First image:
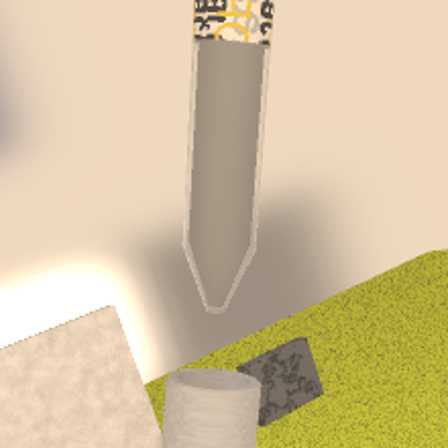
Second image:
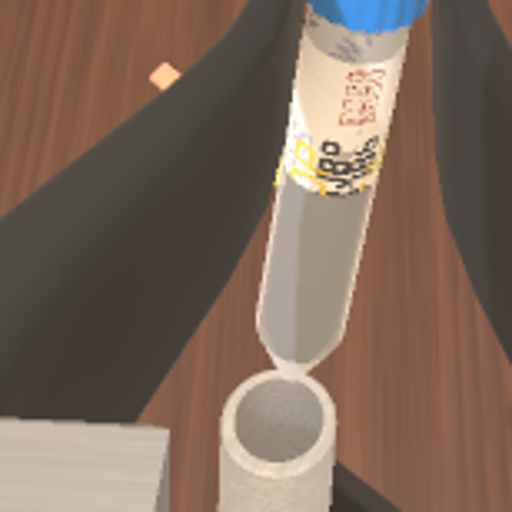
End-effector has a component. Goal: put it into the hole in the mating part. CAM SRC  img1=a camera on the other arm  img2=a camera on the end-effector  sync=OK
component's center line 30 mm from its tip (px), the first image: x=229, y=72
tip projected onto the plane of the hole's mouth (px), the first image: x=209, y=380
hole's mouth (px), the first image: x=214, y=378
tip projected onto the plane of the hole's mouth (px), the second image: x=287, y=430
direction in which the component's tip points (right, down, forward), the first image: [-0.07, 0.96, 0.26]
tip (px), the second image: x=291, y=371
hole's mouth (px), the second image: x=279, y=418

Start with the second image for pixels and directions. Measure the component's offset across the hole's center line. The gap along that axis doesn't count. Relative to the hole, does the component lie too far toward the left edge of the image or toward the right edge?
It lies too far toward the right edge.

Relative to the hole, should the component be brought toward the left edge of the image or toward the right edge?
It should be brought toward the left edge.
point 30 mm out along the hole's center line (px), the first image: x=232, y=154

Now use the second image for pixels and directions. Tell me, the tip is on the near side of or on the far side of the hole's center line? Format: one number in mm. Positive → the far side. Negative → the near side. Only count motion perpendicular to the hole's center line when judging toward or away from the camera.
-1.3

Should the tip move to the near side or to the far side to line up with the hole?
far side
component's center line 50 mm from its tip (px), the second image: x=357, y=25
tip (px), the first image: x=215, y=311

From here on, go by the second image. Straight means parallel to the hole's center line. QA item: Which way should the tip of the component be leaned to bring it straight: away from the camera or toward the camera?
The tip should be leaned 4.0° toward the camera.
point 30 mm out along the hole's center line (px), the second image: x=290, y=220

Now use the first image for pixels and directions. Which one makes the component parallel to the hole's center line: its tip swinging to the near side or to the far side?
near side

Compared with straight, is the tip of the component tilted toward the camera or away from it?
The tip is tilted 6.1° away from the camera.
